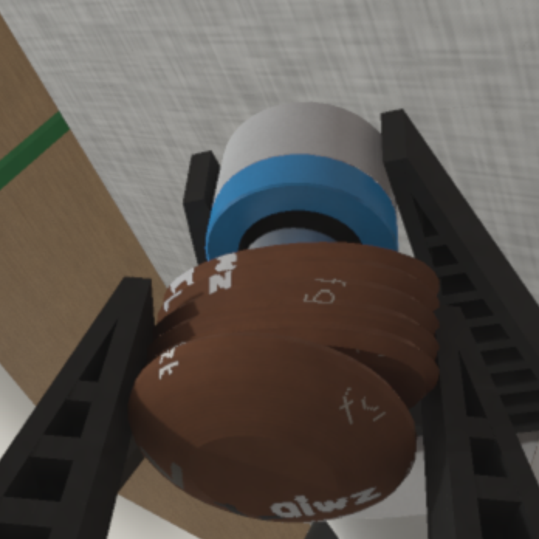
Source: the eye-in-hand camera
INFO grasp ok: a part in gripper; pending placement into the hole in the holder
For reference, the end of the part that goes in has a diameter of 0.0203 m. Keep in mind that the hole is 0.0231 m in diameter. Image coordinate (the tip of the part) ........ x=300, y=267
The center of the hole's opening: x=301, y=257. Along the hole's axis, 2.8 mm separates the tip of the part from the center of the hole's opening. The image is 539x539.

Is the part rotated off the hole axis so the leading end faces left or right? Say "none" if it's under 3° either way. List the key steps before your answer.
Leading end at x=300, y=267
30 mm back along its center line: x=274, y=412
If it were straight, that would be at x=288, y=414
The difference has a component of 14.1 px left
At about 6.7 px/mm, that's 14.1 / 6.7 = 2.1 mm
Its back end leans asin(2.1 / 30) = 4° that way, so its leading end points right
So: Right
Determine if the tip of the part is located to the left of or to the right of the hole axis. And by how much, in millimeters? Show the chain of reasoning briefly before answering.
Leading end at x=300, y=267, hole at x=301, y=257
Gap along the axis ≈ 2.8 mm
Pushed straight in, it lands at x=301, y=256
Its miss has a component of 0.0 px left
Scale that way ≈ 5.55 px/mm
Offset = 0.0 / 5.55 = 0.0 mm
So: 0.0 mm
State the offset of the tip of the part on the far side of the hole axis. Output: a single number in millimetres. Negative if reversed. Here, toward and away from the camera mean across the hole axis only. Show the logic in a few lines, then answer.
Leading end at x=300, y=267, hole at x=301, y=257
Gap along the axis ≈ 2.8 mm
Pushed straight in, it lands at x=301, y=256
Its miss has a component of 1.1 px to the near side
Scale that way ≈ 3.87 px/mm
Offset = 1.1 / 3.87 = 0.3 mm
So: -0.3
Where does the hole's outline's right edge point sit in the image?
x=365, y=262
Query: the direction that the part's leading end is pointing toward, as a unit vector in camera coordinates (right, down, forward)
[0.13, -0.64, 0.76]
